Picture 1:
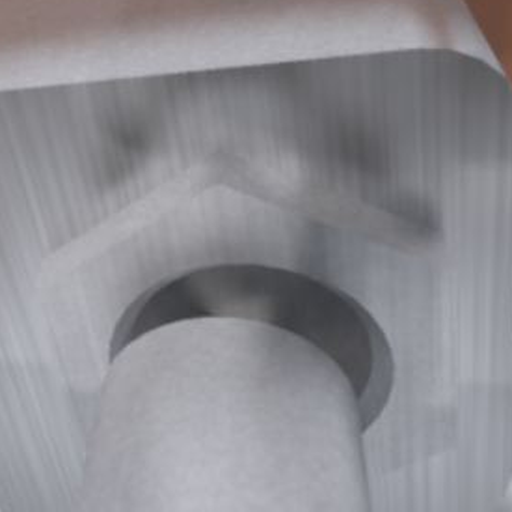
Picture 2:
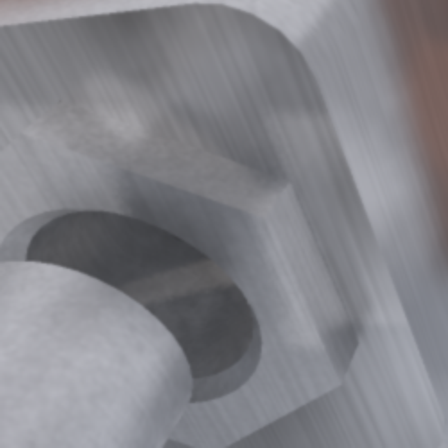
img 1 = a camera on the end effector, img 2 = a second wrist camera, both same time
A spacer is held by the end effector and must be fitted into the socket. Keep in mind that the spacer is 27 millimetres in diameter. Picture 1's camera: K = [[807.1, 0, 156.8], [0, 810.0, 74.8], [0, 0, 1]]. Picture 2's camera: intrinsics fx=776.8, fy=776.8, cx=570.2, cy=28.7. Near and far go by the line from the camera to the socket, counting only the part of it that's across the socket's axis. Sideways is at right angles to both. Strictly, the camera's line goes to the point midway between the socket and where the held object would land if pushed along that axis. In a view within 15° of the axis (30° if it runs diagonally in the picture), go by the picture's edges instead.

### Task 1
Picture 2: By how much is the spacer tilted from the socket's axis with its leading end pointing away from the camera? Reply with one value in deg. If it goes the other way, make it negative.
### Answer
1

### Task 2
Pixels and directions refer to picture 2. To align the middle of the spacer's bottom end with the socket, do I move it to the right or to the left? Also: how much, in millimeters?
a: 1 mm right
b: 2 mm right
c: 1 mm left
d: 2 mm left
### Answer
b
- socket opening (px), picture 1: [248, 372]
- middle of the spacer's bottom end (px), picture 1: [226, 413]
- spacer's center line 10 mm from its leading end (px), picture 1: [223, 502]
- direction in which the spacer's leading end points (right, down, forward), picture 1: [0.11, -0.46, 0.88]
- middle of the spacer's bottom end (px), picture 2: [71, 354]
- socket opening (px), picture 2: [129, 313]
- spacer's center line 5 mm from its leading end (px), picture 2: [39, 394]
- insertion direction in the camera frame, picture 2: [0.11, -0.47, 0.87]
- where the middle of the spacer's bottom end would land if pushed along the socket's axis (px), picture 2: [110, 306]
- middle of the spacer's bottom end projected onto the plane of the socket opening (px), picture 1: [229, 364]

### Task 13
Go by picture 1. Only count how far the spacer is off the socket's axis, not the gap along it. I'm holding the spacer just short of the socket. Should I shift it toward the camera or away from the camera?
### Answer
I should shift it away from the camera.

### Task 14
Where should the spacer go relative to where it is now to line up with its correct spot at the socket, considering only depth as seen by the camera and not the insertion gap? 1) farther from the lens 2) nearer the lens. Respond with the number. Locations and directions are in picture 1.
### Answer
1
